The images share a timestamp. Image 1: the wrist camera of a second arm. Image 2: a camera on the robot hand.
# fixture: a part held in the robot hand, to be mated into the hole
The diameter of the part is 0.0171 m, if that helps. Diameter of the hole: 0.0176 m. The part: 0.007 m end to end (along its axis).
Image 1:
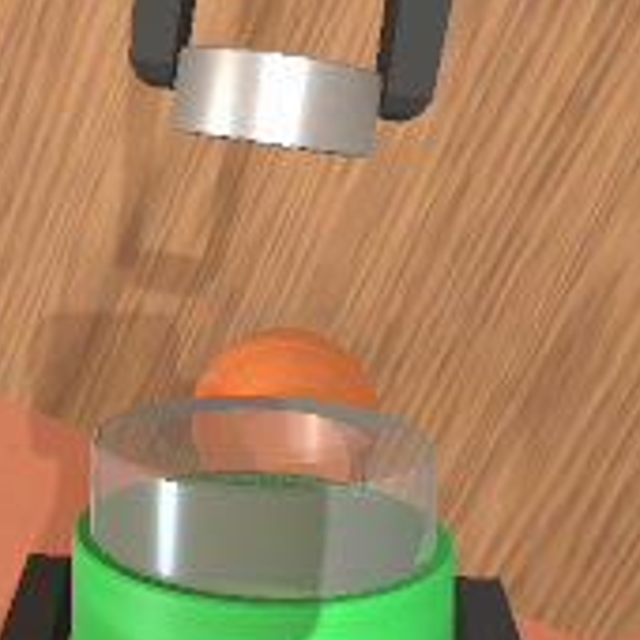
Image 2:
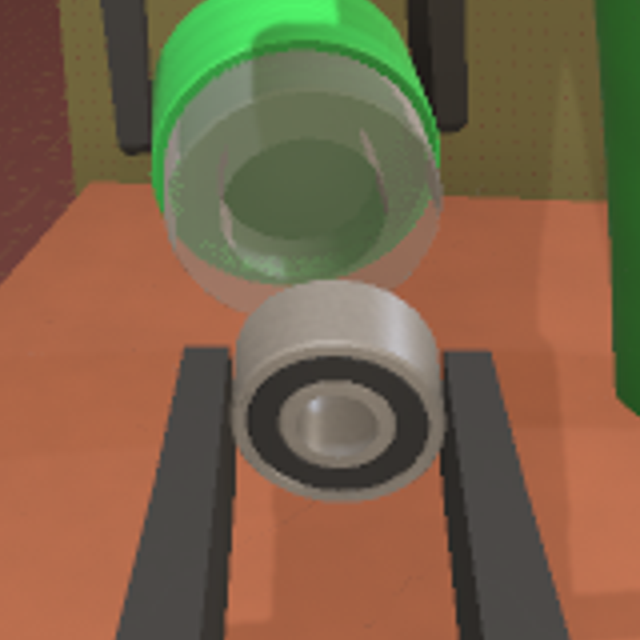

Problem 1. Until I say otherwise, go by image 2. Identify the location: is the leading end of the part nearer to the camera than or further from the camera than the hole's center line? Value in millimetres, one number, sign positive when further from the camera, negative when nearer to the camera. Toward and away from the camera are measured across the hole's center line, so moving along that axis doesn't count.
-3.1
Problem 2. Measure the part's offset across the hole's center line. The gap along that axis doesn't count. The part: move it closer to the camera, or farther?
Farther
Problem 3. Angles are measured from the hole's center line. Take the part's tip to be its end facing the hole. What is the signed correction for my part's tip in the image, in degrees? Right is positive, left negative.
-7°
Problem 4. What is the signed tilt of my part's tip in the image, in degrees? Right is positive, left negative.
7°
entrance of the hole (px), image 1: [262, 434]
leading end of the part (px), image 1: [269, 144]
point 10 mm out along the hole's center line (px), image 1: [264, 318]
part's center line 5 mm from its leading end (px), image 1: [277, 84]
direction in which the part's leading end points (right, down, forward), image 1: [-0.14, 0.99, -0.03]
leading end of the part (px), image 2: [335, 360]
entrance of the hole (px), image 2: [304, 211]
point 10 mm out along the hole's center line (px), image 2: [316, 273]
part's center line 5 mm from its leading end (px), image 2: [336, 407]
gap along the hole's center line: 25.1 mm
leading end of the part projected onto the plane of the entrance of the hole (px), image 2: [302, 186]
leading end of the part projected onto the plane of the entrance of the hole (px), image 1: [263, 444]
